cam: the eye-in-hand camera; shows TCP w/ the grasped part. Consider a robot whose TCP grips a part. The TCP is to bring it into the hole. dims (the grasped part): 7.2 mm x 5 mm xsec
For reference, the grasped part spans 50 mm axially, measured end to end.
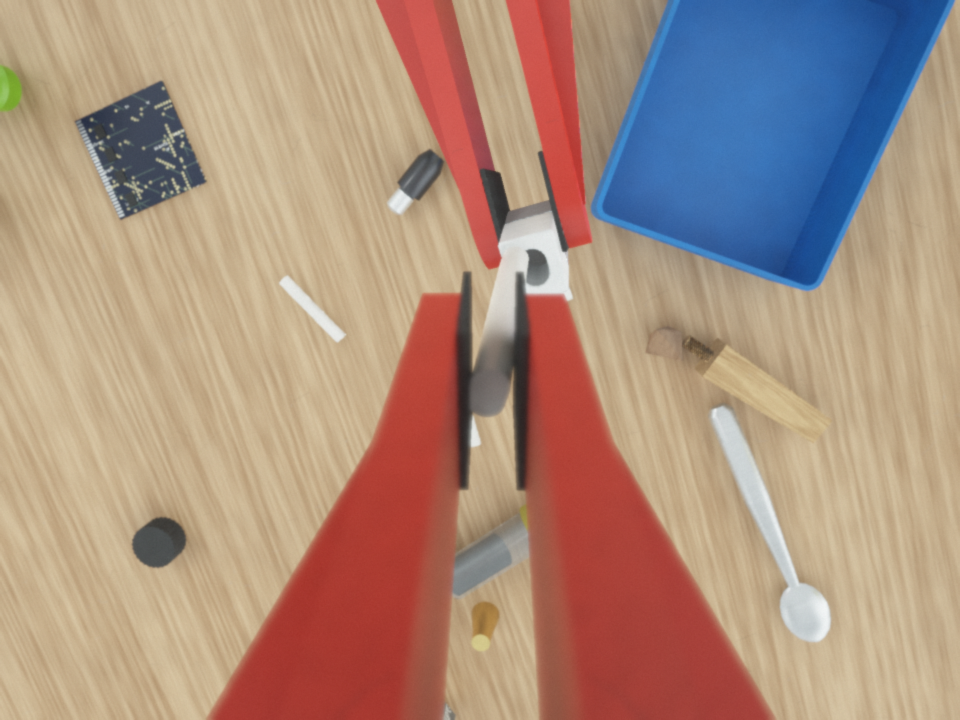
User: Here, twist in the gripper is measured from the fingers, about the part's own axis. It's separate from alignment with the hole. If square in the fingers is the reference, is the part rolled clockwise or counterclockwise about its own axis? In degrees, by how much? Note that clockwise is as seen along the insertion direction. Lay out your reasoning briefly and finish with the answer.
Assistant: Across its leading end, its midline runs from [501, 260] to [526, 267]
Square in the fingers, that would run from [500, 263] to [526, 264]
So it's rolled about 16° clockwise
Answer: 16° clockwise

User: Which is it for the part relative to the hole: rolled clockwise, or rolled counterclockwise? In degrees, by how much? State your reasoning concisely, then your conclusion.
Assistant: Across its leading end, its midline runs from [501, 260] to [526, 267]
Matched to the hole, that would run from [501, 267] to [526, 260]
So it's rolled about 33° clockwise
Answer: 33° clockwise

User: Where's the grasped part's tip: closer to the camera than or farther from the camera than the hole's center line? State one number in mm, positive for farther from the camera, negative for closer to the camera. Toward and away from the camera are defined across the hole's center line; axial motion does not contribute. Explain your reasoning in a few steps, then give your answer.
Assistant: Leading end at [513, 264], hole at [533, 268]
Gap along the axis ≈ 0.5 mm
Pushed straight in, it lands at [513, 263]
Its miss has a component of 1.9 px closer to the camera
Scale that way ≈ 4.91 px/mm
Offset = 1.9 / 4.91 = 0.4 mm
Answer: -0.4

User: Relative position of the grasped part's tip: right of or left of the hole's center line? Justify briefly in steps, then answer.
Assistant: Leading end at [513, 264], hole at [533, 268]
Gap along the axis ≈ 0.5 mm
Pushed straight in, it lands at [513, 263]
Its miss has a component of 20.5 px left
Scale that way ≈ 5.16 px/mm
Offset = 20.5 / 5.16 = 4.0 mm
Answer: left

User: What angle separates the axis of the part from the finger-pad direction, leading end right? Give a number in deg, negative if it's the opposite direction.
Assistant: 5

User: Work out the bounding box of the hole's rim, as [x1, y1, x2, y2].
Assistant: [518, 249, 549, 286]

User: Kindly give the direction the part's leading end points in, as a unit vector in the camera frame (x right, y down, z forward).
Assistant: [0.11, -0.46, 0.88]

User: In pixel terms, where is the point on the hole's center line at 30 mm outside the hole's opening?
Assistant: [526, 334]

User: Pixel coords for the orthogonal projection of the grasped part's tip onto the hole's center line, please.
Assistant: [533, 268]

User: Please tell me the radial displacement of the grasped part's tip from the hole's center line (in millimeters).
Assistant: 4.0
